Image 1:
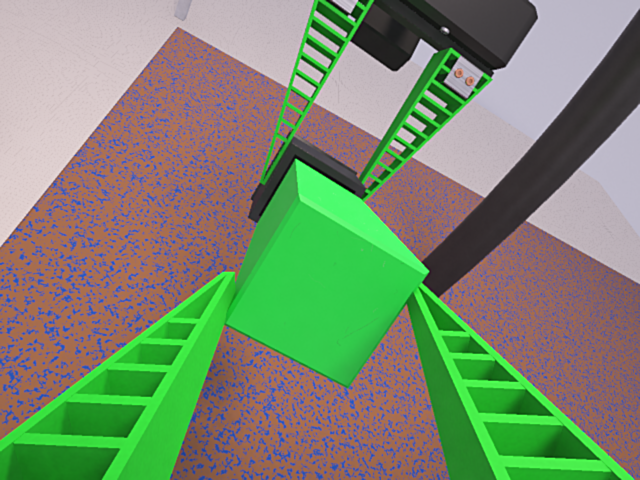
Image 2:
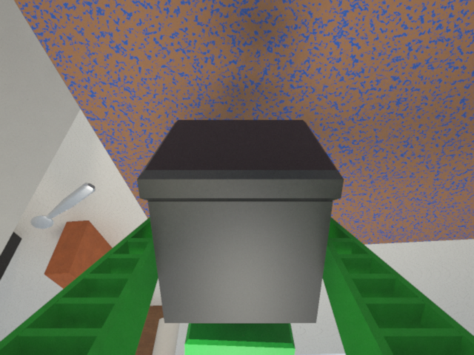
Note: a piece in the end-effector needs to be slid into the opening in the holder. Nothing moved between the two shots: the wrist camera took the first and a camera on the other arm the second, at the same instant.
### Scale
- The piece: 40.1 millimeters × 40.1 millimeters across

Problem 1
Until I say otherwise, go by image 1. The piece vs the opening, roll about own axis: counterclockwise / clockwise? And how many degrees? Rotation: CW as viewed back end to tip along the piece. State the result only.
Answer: 0.0°

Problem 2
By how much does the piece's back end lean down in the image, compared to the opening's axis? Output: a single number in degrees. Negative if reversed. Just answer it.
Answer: -4.6

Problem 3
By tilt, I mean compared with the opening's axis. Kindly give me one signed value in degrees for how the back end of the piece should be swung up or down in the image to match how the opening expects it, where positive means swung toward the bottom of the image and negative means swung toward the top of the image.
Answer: +4.6°

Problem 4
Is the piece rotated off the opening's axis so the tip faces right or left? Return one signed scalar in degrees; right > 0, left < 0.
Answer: +0.8

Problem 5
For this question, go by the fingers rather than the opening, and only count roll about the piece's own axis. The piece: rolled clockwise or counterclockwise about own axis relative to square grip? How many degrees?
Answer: 29.0° clockwise
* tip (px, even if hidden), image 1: [308, 211]
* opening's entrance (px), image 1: [307, 203]
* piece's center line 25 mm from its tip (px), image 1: [310, 220]
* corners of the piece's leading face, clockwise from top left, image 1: [296, 162], [357, 199], [320, 257], [260, 223]
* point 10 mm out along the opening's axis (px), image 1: [308, 207]
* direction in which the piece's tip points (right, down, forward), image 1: [-0.07, -0.25, 0.97]
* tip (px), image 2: [240, 303]
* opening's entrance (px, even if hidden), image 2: [240, 272]
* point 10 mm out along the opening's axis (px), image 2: [240, 291]
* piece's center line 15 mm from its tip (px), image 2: [238, 330]
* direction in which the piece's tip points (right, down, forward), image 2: [0.05, -0.93, -0.37]
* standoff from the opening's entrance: 16.8 mm
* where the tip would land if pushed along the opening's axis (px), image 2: [240, 272]
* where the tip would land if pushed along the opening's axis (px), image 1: [307, 203]

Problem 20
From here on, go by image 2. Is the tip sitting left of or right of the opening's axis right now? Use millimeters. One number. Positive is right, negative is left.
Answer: 0.0
